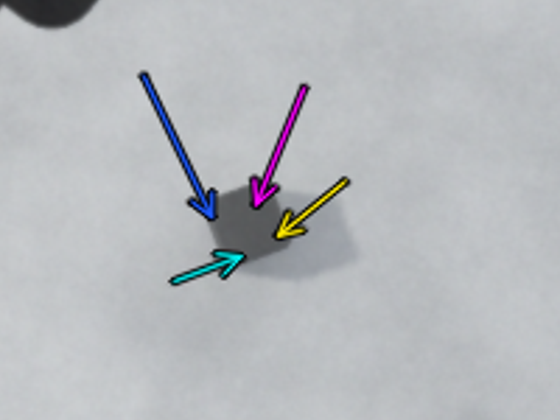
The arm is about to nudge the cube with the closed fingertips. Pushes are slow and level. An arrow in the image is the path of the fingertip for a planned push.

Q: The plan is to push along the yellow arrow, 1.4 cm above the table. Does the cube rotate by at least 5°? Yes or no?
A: Yes
